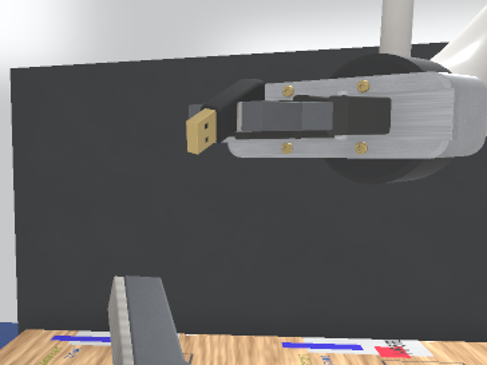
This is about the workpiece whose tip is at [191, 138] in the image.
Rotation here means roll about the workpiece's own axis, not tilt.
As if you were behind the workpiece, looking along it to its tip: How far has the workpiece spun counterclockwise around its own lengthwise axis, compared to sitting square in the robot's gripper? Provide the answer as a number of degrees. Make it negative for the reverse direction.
14
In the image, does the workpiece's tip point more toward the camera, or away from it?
toward
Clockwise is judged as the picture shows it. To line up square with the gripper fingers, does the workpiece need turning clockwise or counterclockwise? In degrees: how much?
counterclockwise, 14°
